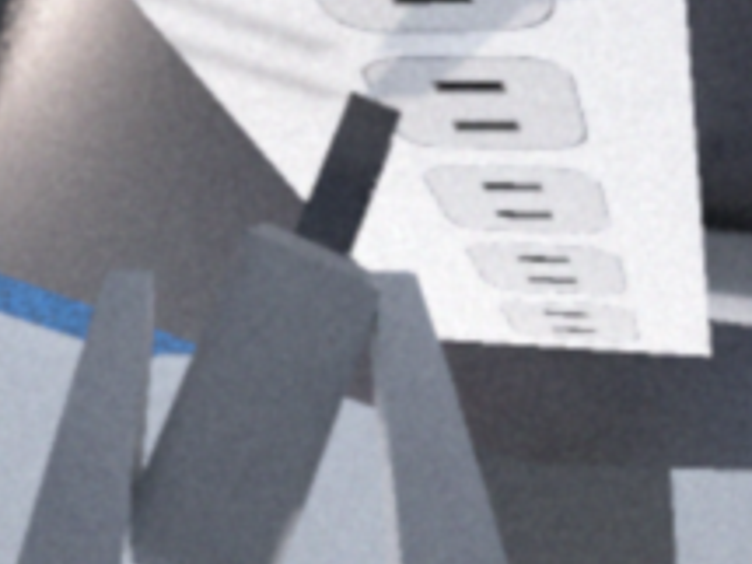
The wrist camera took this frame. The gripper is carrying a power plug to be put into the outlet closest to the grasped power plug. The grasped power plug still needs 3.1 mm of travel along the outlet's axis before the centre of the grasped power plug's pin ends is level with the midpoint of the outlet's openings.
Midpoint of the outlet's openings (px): (477, 106)
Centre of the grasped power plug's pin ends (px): (373, 116)
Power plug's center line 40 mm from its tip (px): (235, 471)
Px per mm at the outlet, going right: 8.5
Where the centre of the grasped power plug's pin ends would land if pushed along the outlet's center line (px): (375, 91)
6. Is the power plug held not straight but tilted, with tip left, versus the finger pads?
No
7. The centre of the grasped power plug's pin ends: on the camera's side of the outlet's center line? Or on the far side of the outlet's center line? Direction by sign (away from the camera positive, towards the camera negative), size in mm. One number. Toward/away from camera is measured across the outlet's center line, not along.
-2
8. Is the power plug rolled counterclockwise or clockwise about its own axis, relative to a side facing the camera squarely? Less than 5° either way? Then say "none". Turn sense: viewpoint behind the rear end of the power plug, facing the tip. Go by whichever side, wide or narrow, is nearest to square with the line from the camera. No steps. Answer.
none
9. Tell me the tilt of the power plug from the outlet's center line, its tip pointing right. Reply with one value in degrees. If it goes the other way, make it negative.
17
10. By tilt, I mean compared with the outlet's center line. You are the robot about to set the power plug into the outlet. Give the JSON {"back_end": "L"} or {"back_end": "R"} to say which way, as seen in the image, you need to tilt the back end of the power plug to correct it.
{"back_end": "R"}
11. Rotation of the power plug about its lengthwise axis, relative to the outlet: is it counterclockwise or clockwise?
Clockwise
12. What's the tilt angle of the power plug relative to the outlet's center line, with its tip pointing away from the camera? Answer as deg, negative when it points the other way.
-3
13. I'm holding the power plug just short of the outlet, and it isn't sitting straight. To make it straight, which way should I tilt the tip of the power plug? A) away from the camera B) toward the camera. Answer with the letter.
A
